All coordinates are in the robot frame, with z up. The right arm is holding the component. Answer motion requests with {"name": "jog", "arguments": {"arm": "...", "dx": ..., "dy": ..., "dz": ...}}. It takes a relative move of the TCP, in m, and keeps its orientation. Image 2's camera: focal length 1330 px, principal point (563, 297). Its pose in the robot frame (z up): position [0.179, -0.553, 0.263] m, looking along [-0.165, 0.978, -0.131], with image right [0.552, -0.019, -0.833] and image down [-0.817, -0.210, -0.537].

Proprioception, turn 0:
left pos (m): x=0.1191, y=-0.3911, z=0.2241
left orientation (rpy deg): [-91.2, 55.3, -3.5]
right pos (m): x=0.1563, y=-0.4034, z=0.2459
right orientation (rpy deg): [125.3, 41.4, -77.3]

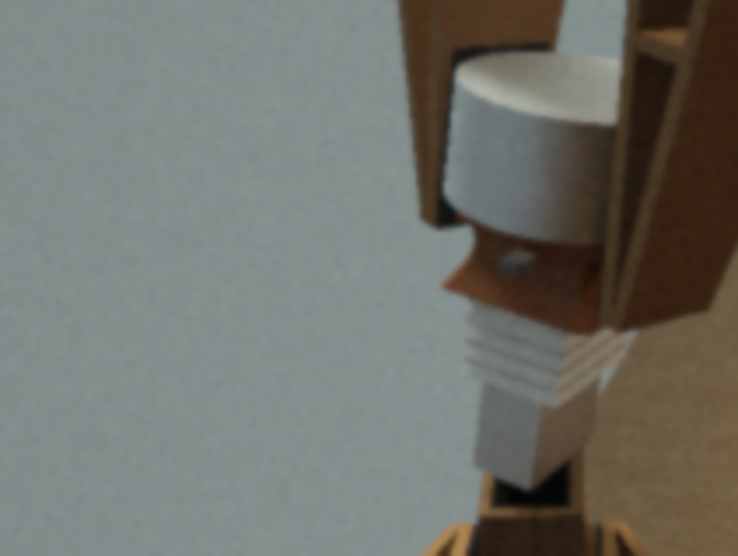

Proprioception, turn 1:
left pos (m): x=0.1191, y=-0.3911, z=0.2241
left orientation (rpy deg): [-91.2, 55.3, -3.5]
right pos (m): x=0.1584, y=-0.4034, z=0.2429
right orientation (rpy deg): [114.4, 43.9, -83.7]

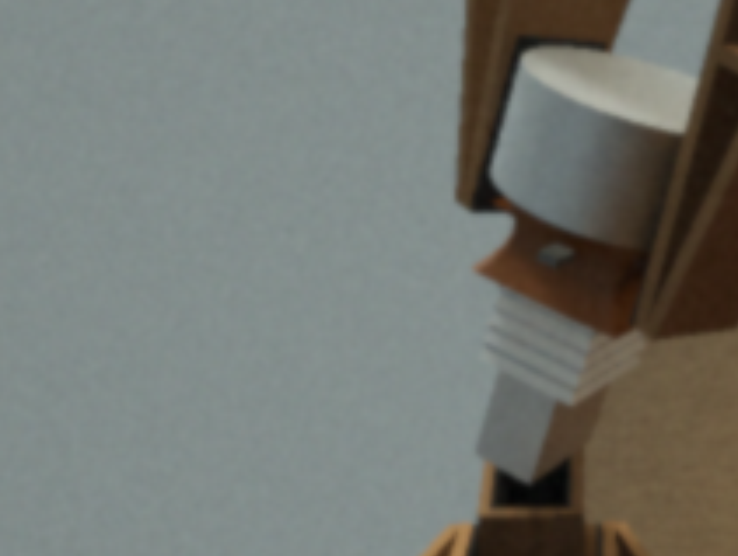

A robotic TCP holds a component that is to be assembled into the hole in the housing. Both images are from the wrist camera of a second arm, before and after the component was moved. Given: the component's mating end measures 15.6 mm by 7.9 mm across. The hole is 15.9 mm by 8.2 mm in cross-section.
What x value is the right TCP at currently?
0.1584 m

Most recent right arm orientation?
[114.4, 43.9, -83.7]
